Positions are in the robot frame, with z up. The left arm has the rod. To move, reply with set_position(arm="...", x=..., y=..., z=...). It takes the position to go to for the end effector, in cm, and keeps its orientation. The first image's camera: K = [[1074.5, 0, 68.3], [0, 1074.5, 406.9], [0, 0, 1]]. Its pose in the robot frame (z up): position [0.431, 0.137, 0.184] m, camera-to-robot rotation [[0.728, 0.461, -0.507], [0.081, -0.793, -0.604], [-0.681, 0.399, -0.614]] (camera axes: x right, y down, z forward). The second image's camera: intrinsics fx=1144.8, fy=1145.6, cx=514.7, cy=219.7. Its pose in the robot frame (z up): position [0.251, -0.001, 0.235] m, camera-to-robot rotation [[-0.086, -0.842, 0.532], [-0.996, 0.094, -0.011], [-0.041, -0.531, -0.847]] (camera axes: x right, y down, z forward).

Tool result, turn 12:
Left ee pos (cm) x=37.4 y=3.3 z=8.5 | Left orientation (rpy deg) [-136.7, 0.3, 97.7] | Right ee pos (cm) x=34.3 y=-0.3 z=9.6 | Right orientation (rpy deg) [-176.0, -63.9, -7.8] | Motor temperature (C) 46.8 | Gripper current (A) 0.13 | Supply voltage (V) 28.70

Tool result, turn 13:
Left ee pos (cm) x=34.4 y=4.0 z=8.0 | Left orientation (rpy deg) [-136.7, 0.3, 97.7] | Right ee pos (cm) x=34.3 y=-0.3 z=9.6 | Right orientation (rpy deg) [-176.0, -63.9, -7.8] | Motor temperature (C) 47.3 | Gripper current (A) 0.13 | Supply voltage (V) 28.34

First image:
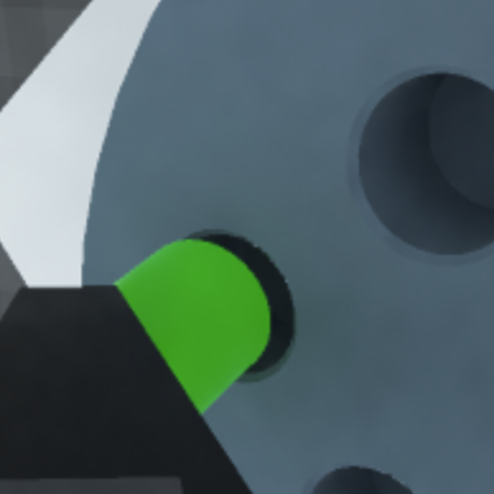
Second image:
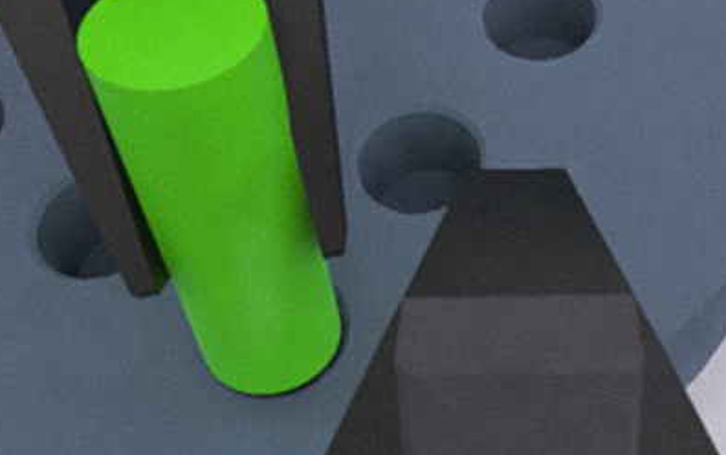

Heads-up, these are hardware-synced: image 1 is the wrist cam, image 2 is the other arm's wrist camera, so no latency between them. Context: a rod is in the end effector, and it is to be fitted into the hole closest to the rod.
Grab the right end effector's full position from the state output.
x=34.3 y=-0.3 z=9.6
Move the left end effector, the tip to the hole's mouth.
set_position(arm="left", x=34.7, y=4.0, z=7.7)
